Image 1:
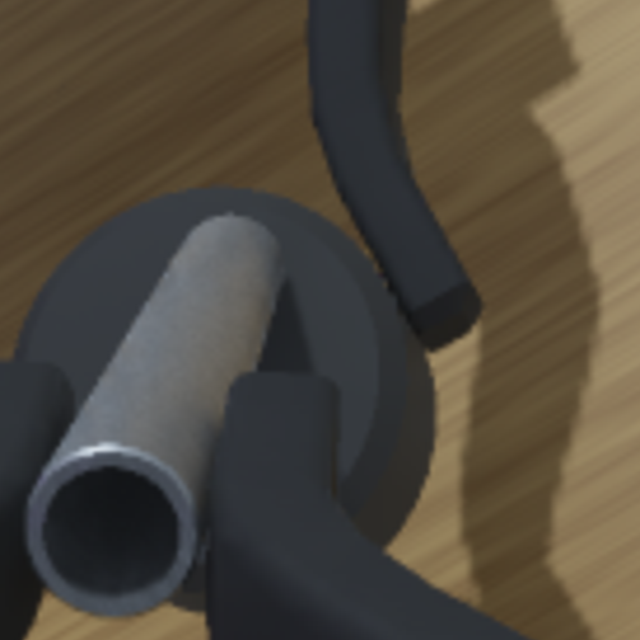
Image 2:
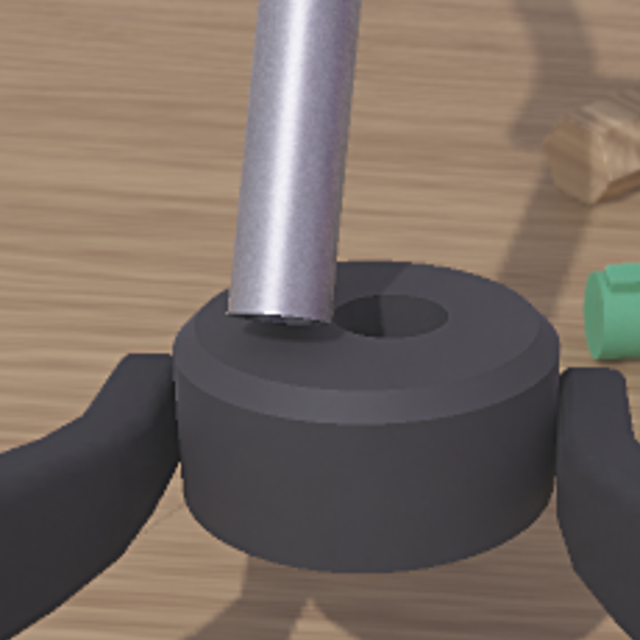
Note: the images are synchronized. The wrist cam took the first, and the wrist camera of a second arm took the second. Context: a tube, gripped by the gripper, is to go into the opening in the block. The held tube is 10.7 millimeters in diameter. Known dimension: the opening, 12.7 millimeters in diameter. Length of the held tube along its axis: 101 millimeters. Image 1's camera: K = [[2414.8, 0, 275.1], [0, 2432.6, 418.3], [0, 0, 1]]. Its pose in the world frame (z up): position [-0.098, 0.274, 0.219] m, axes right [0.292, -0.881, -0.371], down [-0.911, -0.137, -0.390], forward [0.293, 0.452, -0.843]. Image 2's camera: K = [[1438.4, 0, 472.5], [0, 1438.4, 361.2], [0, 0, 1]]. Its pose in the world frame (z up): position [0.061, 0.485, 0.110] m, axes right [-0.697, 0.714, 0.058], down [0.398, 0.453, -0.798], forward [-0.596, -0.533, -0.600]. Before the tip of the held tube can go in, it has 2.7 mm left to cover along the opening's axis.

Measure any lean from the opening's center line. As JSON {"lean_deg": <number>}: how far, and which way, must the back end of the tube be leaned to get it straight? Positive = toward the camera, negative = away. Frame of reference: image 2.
{"lean_deg": 27}
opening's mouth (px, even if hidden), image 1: (181, 400)
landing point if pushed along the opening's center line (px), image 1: (237, 276)
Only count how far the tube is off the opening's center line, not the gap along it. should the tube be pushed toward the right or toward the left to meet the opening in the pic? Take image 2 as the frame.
toward the right
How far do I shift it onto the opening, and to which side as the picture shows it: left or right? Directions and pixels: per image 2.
11.8 mm to the right
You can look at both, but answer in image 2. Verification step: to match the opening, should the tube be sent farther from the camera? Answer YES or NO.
YES
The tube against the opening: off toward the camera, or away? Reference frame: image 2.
toward the camera
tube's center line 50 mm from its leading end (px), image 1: (186, 366)
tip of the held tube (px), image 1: (230, 268)
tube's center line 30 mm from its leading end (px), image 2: (307, 36)
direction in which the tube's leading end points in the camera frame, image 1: [0.05, -0.22, 0.97]
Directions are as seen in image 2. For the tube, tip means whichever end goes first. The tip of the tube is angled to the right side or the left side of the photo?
It is angled to the left side.
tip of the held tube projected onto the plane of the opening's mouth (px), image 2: (280, 343)
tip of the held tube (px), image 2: (279, 319)
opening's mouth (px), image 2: (390, 315)
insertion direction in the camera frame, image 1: [0.24, 0.23, 0.94]
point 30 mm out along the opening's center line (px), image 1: (88, 319)
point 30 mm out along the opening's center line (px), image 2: (389, 40)
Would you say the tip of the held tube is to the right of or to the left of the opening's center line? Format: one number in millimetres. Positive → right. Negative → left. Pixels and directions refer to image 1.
5.8
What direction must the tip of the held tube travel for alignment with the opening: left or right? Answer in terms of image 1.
left
